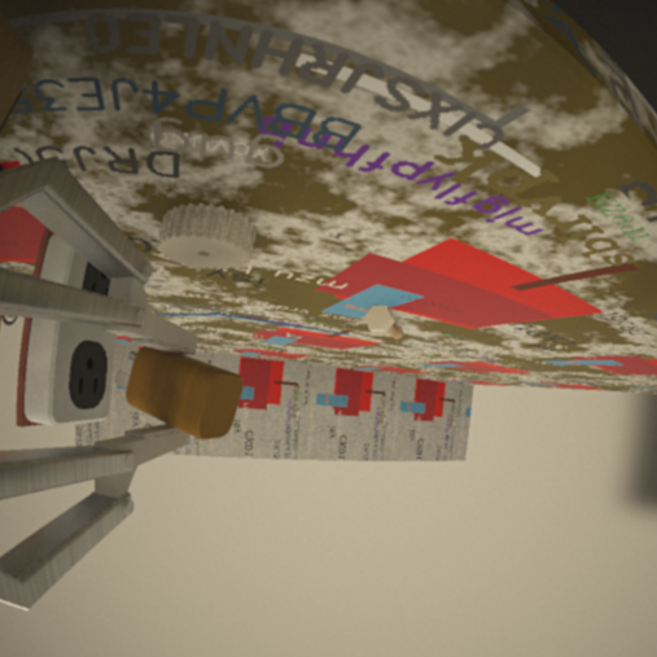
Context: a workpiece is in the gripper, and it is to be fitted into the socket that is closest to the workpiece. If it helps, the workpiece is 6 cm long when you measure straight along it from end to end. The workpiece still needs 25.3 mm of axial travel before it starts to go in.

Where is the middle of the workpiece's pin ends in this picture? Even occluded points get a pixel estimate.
(127, 367)

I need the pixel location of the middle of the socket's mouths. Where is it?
(89, 375)

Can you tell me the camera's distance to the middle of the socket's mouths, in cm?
20.8 cm

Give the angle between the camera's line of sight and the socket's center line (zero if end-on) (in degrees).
50 degrees

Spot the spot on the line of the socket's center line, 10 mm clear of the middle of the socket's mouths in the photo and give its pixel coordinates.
(103, 376)

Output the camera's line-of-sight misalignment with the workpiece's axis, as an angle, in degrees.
44 degrees

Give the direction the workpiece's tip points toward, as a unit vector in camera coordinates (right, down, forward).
[-0.94, -0.32, 0.15]

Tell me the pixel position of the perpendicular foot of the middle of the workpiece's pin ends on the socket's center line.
(126, 378)

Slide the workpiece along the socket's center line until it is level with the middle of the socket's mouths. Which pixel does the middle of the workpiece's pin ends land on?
(90, 364)

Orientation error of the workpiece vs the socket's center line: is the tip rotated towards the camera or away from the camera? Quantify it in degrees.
Away, 13 degrees

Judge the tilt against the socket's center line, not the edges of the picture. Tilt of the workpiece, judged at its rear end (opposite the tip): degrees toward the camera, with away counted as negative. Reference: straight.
13°

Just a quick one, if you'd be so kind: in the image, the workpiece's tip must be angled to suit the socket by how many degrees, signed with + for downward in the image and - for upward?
+13°

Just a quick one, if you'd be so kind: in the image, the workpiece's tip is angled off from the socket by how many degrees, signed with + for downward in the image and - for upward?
-13°

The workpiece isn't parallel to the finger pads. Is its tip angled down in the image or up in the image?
Up
